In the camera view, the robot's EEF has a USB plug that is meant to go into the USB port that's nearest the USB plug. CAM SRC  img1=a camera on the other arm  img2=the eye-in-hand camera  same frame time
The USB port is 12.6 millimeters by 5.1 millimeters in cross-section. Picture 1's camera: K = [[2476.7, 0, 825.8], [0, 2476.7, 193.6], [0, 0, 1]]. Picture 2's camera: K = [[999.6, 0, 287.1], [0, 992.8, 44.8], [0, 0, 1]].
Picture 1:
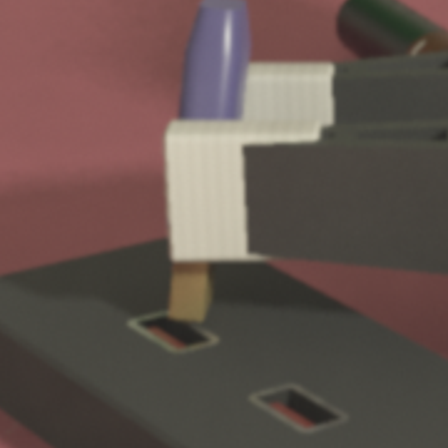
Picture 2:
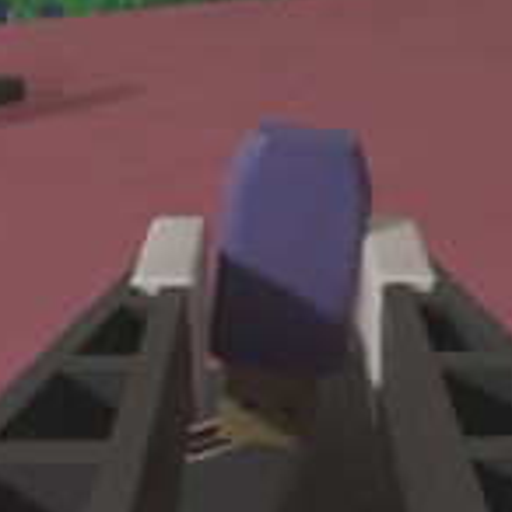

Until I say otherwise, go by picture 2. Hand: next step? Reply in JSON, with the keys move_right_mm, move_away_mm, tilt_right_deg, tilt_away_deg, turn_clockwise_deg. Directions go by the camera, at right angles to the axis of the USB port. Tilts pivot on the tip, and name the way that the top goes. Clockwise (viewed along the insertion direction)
{"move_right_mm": -5.3, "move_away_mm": 1.9, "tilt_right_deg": -6, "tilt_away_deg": 9, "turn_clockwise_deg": -35}
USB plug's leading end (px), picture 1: (190, 309)
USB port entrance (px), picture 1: (173, 331)
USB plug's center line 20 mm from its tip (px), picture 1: (205, 166)
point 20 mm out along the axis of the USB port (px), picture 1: (162, 190)
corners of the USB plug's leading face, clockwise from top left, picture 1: (178, 296), (211, 300), (202, 322), (167, 318)
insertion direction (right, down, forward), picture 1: [-0.02, 0.95, 0.32]
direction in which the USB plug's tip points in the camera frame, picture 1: [-0.15, 0.97, 0.19]
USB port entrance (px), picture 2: (223, 433)
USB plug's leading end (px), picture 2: (264, 432)
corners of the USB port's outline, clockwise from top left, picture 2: (171, 439), (253, 411), (274, 427), (191, 457)
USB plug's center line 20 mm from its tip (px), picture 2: (283, 299)
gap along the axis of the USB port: 1.1 mm
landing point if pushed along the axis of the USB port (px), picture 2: (264, 440)
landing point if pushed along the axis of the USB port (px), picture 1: (190, 316)
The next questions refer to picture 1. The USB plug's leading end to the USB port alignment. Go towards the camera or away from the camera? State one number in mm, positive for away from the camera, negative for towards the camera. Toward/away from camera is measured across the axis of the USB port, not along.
-5.0
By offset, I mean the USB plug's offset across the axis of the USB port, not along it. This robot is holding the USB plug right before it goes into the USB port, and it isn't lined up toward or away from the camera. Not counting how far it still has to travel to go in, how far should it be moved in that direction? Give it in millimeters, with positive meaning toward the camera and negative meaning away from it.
+5.0 mm
